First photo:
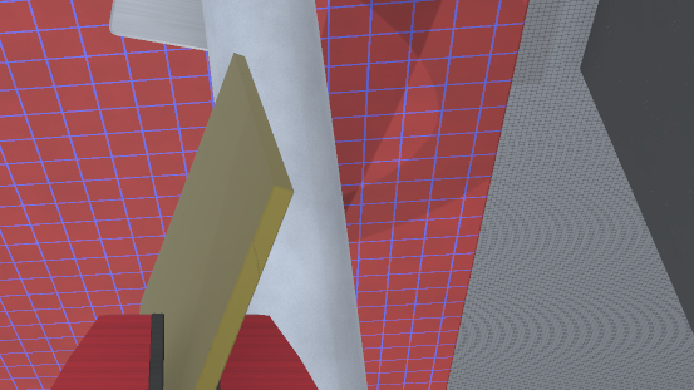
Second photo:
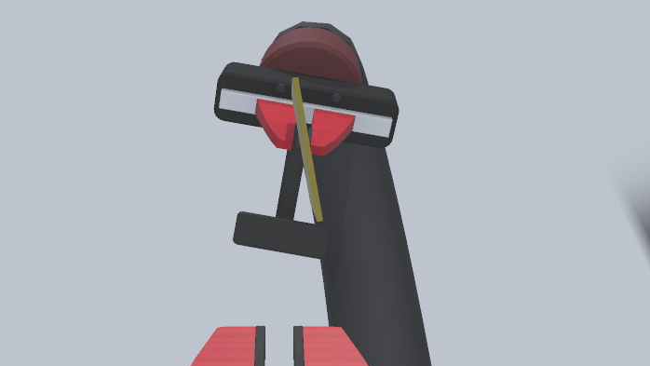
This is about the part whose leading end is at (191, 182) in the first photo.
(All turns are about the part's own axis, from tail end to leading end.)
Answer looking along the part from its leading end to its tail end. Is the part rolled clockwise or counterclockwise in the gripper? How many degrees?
Counterclockwise, 20 degrees
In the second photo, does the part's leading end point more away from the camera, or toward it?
Toward
